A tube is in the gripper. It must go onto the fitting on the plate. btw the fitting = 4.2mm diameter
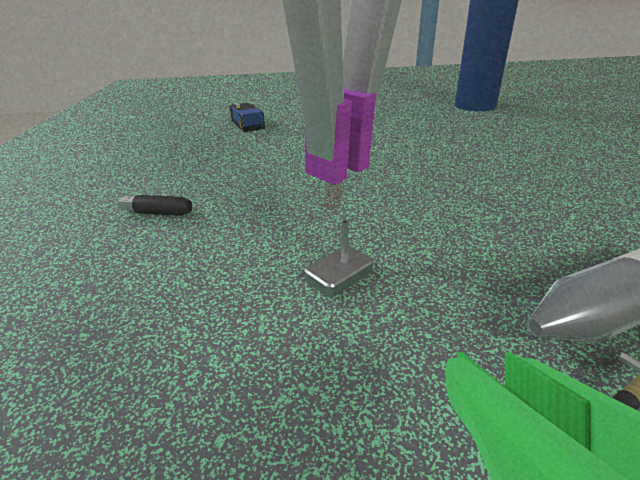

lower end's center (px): (332, 205)
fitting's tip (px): (345, 221)
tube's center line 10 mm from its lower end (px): (333, 188)
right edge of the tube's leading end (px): (340, 206)
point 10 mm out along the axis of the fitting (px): (345, 204)
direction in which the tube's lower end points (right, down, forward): [-0.02, 0.83, 0.56]
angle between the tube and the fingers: 0°
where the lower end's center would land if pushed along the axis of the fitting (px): (332, 218)

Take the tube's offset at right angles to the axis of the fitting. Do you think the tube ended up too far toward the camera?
No

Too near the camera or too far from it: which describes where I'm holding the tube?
Too far from it.
